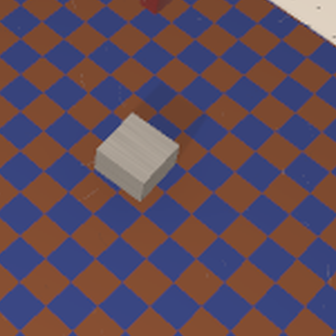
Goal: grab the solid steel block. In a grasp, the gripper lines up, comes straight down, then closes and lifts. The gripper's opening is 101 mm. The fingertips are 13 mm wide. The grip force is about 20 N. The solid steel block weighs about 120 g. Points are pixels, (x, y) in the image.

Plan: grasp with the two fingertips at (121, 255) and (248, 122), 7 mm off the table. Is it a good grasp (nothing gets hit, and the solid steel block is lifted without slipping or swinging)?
No
